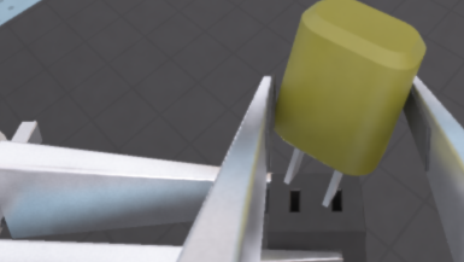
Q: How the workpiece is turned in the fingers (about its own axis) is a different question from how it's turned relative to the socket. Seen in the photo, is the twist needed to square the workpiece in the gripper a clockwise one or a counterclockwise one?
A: It's a counterclockwise twist.
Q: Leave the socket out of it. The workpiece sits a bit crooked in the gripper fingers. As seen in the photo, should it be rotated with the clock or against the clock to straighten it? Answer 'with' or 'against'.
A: against
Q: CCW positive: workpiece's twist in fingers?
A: -26°
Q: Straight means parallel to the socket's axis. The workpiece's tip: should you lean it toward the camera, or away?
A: away
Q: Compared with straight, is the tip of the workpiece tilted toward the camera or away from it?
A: The tip is tilted 6° toward the camera.
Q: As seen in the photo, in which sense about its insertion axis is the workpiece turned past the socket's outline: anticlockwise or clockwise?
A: clockwise
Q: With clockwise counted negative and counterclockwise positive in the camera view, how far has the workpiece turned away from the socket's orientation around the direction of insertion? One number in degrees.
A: -26°
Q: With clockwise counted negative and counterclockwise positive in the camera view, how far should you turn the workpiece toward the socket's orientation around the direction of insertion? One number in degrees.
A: +26°
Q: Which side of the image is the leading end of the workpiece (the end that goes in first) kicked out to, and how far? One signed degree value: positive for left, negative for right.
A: 16°
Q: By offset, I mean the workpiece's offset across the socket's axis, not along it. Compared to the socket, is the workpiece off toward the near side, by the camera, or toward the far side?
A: Toward the near side, 2 mm.
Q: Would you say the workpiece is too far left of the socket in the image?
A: Yes
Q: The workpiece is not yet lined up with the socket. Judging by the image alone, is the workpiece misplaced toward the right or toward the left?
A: Toward the left
